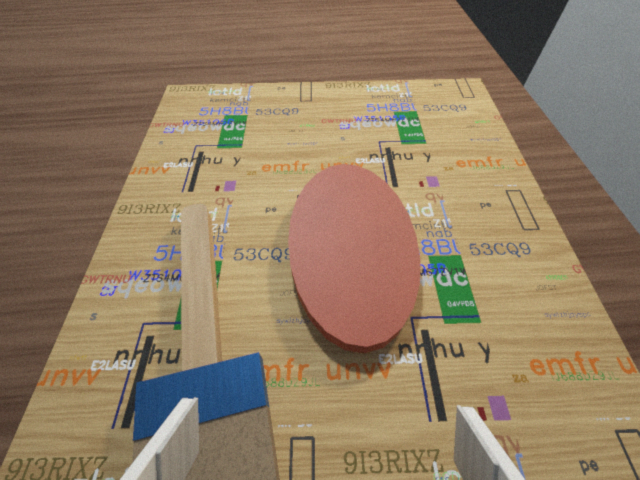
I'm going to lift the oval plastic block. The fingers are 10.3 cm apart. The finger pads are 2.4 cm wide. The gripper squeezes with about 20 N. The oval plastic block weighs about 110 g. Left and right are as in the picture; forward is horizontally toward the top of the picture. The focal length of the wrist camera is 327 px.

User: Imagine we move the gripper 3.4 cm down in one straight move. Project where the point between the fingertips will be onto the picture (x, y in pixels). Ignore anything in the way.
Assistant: (325, 434)

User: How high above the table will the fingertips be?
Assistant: 0.4 cm

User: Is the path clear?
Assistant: No.

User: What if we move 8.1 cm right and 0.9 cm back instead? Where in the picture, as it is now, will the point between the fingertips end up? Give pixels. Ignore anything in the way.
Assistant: (536, 454)

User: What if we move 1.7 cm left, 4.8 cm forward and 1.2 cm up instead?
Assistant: (286, 305)

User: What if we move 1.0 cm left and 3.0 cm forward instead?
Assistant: (303, 351)

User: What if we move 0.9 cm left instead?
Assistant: (303, 428)

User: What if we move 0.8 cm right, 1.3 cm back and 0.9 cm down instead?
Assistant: (345, 466)

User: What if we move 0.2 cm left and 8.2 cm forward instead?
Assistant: (319, 254)
